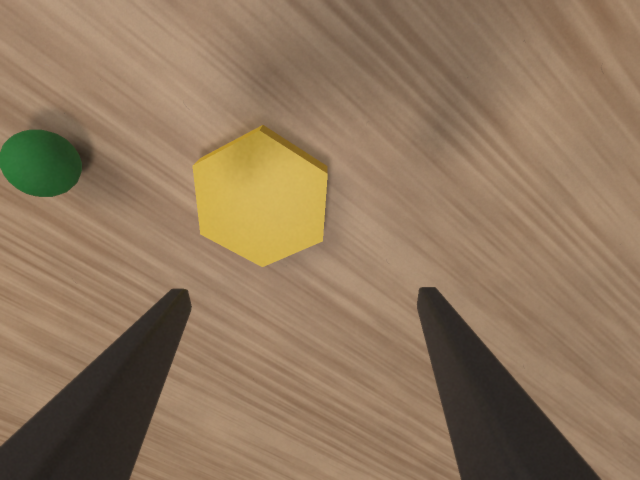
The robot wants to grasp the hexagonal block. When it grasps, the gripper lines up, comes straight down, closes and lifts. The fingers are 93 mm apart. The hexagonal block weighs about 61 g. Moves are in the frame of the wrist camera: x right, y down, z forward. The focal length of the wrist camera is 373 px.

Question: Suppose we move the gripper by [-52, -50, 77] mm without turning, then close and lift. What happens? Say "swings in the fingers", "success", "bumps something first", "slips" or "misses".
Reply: bumps something first
